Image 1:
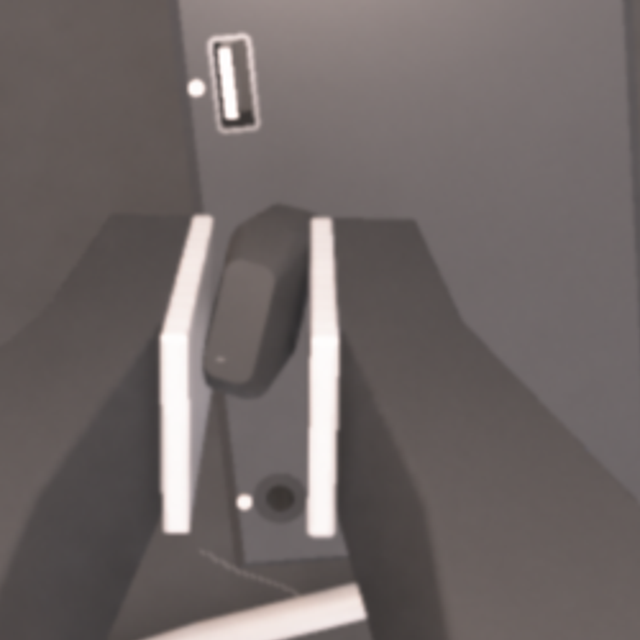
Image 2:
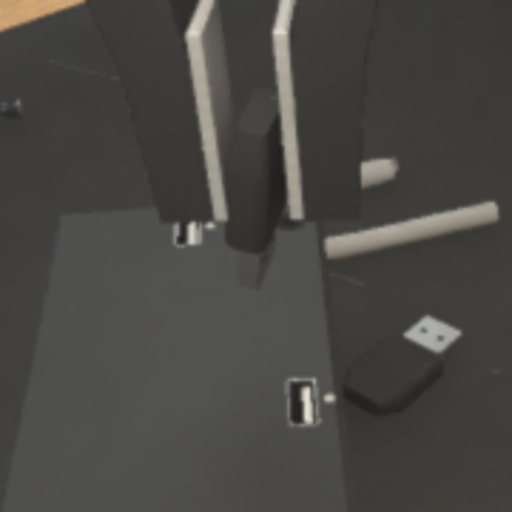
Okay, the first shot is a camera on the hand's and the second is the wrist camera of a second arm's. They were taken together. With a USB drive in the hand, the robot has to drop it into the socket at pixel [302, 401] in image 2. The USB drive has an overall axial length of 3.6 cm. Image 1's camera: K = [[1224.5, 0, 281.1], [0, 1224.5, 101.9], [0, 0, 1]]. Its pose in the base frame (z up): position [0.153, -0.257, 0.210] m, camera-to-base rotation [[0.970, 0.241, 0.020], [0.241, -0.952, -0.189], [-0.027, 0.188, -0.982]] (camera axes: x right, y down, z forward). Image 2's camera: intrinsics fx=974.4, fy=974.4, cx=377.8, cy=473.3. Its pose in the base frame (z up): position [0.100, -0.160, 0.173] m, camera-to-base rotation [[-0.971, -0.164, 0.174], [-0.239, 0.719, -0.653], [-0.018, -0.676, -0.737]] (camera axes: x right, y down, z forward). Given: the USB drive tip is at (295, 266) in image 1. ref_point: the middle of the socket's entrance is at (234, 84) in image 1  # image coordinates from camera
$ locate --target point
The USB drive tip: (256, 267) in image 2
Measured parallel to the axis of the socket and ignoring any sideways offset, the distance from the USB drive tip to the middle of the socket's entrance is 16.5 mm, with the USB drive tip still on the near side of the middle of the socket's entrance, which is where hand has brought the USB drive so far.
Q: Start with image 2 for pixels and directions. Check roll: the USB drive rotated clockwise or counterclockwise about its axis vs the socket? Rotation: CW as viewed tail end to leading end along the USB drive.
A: clockwise
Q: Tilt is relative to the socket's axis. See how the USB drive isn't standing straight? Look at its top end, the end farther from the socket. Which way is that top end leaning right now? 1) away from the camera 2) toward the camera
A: 2
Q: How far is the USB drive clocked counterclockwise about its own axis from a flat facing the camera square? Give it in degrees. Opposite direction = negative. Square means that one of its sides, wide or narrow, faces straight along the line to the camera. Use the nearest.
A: -16.2
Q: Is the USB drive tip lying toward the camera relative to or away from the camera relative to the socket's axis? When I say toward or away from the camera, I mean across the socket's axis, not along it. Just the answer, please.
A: away
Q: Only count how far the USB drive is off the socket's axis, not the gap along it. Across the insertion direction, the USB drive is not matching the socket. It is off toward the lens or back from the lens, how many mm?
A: Back from the lens, 21.7 mm.
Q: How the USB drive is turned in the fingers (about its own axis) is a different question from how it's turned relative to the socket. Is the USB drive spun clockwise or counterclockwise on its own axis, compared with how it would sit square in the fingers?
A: clockwise
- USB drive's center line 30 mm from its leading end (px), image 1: (249, 311)
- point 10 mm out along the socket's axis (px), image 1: (229, 97)
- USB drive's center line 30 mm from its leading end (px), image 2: (260, 139)
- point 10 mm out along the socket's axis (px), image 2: (298, 362)
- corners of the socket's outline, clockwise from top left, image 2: (288, 381), (313, 379), (317, 423), (291, 425)
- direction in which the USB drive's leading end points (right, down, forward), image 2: [-0.12, 0.54, 0.83]
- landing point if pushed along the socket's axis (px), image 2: (265, 333)
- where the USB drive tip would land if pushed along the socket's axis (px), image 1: (297, 229)
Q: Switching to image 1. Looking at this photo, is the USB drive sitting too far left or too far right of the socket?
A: It's sitting too far right.
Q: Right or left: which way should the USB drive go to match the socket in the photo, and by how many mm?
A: Left, 8.7 mm
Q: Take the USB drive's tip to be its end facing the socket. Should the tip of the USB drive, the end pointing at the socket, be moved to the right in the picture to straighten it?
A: No
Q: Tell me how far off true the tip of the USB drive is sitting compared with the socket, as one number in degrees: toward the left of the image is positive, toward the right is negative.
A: -8.1°
